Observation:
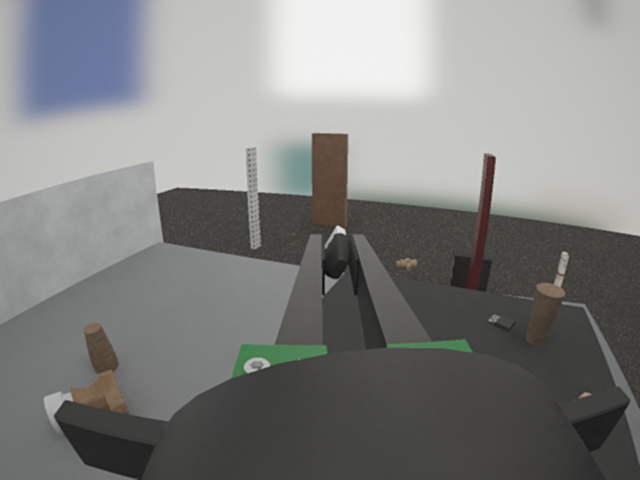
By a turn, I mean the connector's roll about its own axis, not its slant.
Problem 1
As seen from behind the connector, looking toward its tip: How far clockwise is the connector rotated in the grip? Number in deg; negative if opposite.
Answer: 30
